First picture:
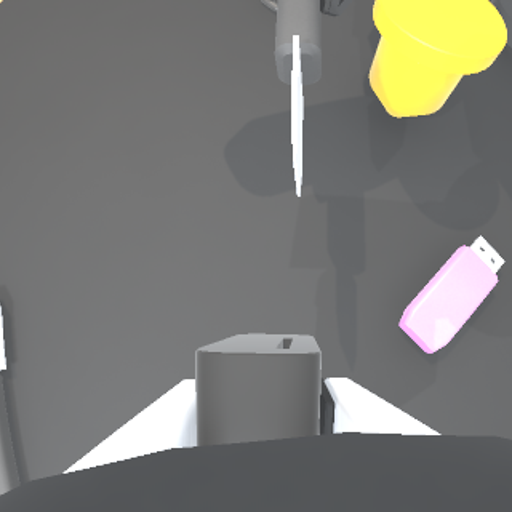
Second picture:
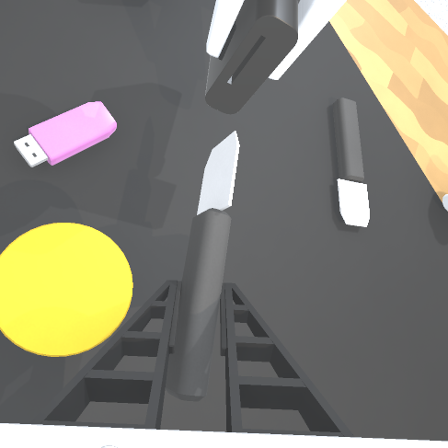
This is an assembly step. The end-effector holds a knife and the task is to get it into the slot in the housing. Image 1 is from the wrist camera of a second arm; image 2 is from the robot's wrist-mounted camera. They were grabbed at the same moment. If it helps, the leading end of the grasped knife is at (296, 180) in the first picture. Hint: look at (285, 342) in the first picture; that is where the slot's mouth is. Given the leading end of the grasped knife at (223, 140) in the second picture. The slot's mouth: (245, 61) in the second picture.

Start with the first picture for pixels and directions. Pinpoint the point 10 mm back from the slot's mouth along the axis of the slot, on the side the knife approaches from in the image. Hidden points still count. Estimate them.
(286, 290)

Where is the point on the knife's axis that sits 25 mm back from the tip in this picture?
(298, 93)

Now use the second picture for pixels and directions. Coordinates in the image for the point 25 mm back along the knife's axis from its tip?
(214, 195)

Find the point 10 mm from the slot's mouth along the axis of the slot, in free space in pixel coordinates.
(243, 78)

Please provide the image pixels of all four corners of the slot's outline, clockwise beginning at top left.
(261, 35), (265, 37), (231, 84), (227, 82)

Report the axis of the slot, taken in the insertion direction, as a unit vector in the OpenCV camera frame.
[0.09, -0.91, 0.40]

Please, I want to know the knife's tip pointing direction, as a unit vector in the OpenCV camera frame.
[0.15, -0.95, 0.28]

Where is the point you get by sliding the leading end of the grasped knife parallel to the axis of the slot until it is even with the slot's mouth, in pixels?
(229, 78)

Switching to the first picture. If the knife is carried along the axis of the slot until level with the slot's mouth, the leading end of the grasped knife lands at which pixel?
(293, 339)

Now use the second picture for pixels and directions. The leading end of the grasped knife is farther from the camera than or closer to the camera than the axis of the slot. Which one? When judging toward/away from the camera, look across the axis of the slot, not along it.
Farther

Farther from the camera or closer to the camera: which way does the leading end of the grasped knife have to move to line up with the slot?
Closer

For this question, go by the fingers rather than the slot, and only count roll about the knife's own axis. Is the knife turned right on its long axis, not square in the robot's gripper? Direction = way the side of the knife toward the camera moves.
Yes

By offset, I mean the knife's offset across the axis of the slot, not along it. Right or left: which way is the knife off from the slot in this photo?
It's off to the left.

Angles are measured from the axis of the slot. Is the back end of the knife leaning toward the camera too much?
No

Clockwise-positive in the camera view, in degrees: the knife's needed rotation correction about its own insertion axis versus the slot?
-2°

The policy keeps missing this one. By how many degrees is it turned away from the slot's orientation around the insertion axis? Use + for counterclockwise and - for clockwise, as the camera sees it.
-2°

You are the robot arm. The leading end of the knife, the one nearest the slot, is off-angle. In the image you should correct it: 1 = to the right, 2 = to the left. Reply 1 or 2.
2

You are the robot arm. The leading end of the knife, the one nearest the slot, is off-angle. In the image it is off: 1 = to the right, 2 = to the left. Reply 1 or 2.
1

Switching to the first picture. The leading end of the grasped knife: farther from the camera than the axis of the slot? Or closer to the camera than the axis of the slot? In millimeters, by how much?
11.3 mm farther

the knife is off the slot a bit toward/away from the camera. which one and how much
away, 11.3 mm

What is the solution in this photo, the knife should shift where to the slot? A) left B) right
A
